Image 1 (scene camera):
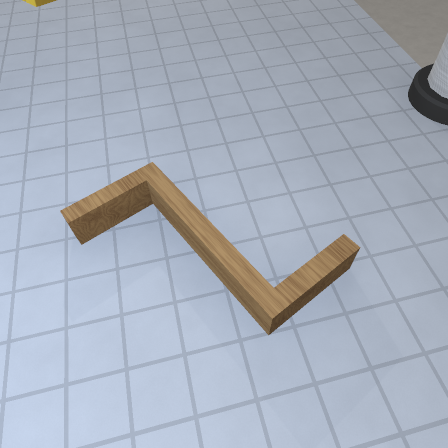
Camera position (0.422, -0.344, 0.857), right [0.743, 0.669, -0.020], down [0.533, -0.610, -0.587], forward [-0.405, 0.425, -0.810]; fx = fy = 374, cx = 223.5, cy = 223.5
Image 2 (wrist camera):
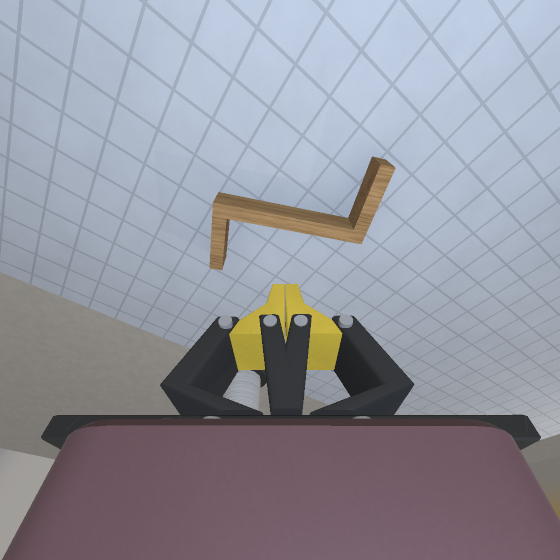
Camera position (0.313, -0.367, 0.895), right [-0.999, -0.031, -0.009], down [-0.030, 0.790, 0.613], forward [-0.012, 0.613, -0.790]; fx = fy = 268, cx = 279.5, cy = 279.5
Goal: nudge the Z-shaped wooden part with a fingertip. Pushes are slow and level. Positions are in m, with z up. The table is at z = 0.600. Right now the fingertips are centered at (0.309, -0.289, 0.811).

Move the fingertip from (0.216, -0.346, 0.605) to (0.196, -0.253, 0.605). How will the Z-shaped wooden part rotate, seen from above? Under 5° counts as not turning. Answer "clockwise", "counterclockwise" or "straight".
clockwise
